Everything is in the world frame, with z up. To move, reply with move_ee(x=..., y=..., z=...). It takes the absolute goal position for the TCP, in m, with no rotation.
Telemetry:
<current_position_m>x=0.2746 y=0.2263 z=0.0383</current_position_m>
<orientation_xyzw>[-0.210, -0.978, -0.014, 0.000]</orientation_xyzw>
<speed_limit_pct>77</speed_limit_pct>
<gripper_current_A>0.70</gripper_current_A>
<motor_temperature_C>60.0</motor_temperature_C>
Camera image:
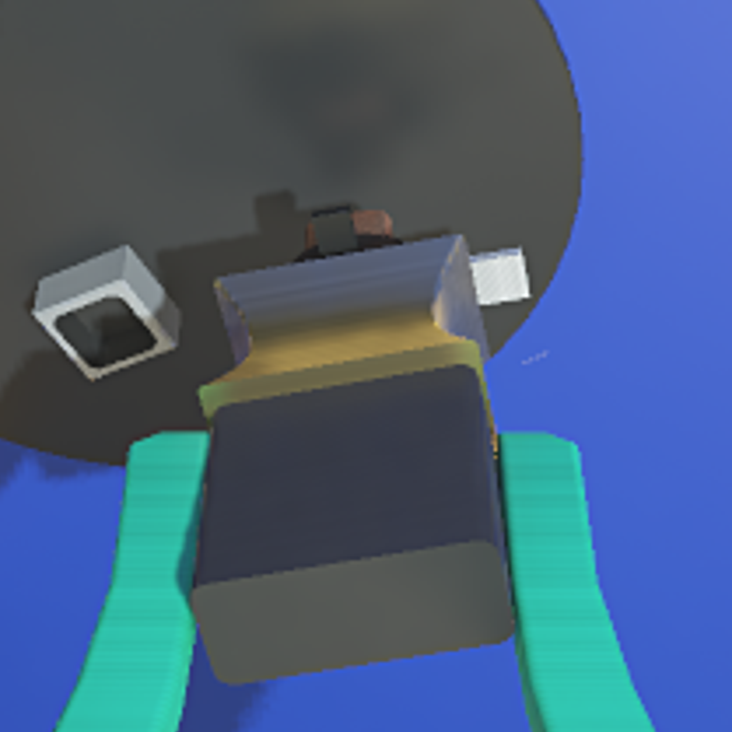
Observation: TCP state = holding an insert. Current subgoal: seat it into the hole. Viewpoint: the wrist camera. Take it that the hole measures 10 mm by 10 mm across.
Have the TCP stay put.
move_ee(x=0.2746, y=0.2263, z=0.0383)
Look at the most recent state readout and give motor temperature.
60.0 C
